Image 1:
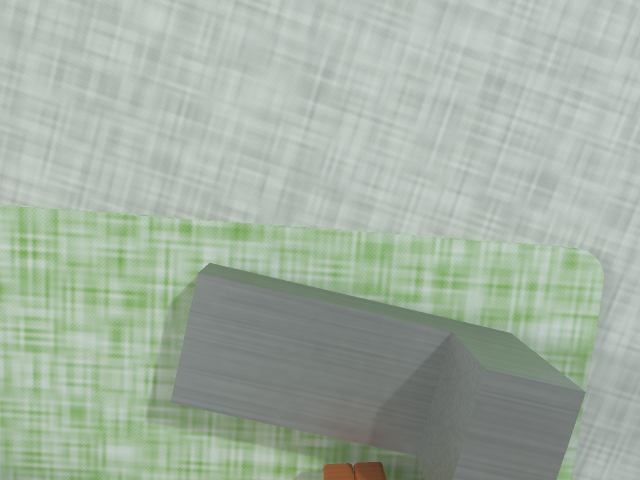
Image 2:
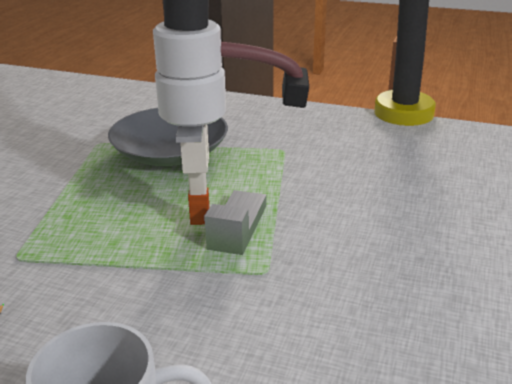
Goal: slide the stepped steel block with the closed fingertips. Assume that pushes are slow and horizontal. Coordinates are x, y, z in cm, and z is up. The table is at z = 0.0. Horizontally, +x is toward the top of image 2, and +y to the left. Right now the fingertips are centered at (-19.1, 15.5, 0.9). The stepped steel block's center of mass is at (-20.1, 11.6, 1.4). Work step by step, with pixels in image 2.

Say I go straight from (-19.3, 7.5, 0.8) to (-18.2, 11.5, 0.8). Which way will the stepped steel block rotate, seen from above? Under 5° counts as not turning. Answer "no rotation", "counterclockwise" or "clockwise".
Center of mass: (234, 221)
Path: (272, 220) to (236, 215)
Looking along the push, its line passes 1.9 cm right of the center of mass.
Pushing on the right turns it counterclockwise.
Answer: counterclockwise
